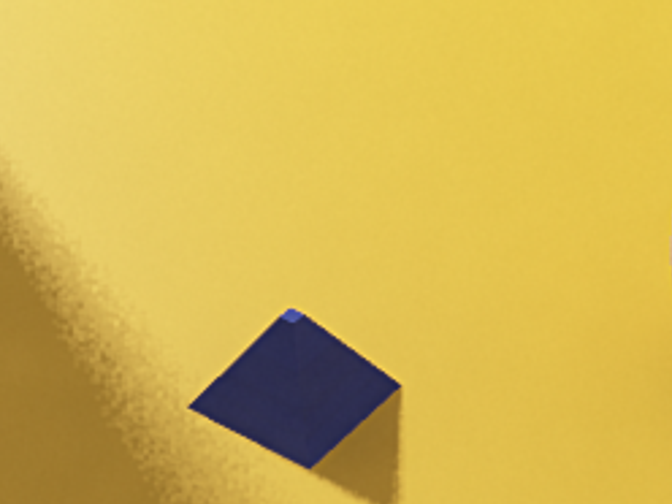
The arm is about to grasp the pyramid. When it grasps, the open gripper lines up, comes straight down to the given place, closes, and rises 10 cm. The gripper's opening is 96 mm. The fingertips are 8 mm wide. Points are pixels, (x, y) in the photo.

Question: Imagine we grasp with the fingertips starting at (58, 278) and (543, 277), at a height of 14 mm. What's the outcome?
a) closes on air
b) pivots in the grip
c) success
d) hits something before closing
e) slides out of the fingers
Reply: a
